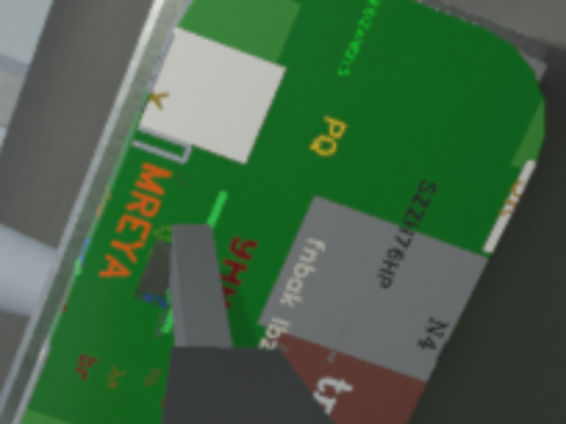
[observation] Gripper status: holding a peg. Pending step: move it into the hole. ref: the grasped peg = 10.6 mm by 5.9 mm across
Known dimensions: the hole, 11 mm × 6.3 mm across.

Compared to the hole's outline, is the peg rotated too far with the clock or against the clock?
against

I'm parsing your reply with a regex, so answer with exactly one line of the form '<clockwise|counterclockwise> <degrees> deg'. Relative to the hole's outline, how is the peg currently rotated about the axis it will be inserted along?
counterclockwise 20 deg

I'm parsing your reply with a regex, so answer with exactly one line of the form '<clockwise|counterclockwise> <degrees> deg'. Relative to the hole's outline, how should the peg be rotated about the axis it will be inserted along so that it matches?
clockwise 20 deg

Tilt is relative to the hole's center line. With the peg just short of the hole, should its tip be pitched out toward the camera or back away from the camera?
Back away from the camera

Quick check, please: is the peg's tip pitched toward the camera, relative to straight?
Yes

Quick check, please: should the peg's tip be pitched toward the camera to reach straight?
No

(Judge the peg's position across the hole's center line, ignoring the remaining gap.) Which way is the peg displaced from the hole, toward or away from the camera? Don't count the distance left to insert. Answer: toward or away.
toward

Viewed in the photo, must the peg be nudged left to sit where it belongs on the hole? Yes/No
Yes

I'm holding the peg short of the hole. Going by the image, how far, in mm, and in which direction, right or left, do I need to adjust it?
5.1 mm, left

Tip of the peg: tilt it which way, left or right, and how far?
5° to the left
